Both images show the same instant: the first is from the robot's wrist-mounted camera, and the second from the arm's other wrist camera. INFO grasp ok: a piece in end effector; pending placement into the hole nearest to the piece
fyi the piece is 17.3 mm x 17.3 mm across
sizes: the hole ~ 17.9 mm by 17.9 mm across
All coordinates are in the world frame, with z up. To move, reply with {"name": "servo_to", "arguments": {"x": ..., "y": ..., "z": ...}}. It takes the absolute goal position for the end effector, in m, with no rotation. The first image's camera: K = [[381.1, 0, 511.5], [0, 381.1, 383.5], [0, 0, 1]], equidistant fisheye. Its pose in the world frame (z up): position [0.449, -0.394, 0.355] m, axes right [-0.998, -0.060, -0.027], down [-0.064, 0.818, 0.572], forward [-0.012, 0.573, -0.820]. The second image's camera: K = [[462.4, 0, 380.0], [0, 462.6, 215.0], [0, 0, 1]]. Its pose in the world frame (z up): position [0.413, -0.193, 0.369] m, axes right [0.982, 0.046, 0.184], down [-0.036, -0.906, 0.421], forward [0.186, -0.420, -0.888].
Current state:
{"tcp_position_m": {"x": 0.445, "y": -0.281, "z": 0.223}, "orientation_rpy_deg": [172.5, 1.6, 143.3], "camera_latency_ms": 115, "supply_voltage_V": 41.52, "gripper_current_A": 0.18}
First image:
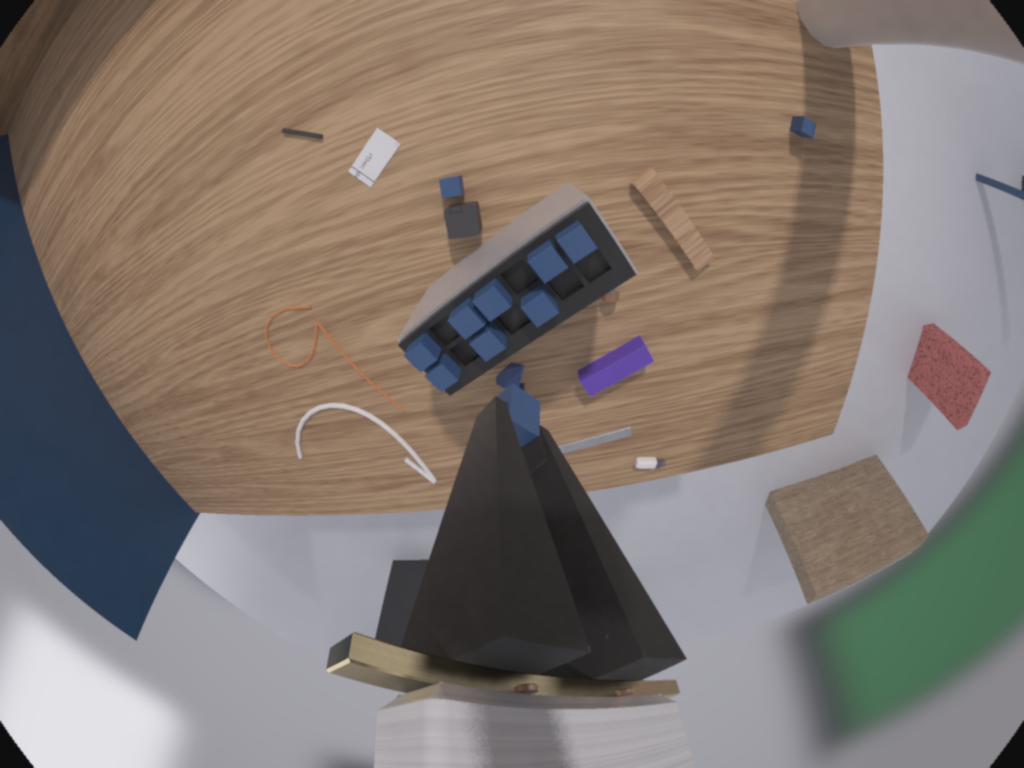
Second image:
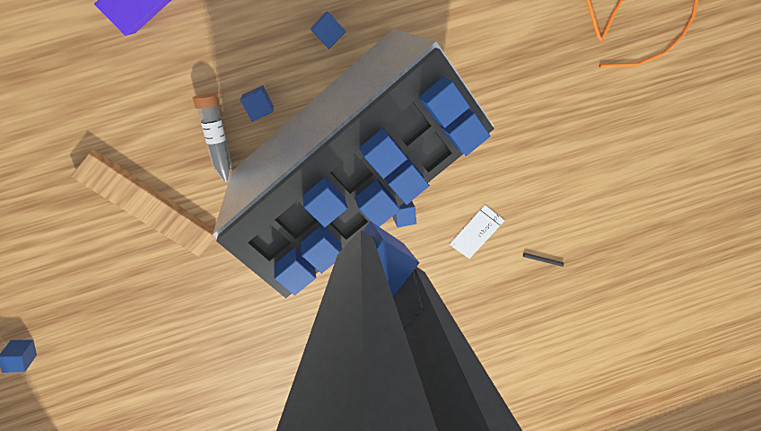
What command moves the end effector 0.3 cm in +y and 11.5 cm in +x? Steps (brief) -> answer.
Now at {"x": 0.445, "y": -0.281, "z": 0.223}
Move by {"x": 0.115, "y": 0.003, "z": 0.000}
x: 0.445 + 0.115 = 0.560
y: -0.281 + 0.003 = -0.278
z: 0.223 + 0.000 = 0.223
=> {"name": "servo_to", "arguments": {"x": 0.560, "y": -0.278, "z": 0.223}}

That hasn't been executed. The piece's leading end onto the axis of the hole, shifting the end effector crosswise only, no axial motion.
{"name": "servo_to", "arguments": {"x": 0.448, "y": -0.282, "z": 0.223}}
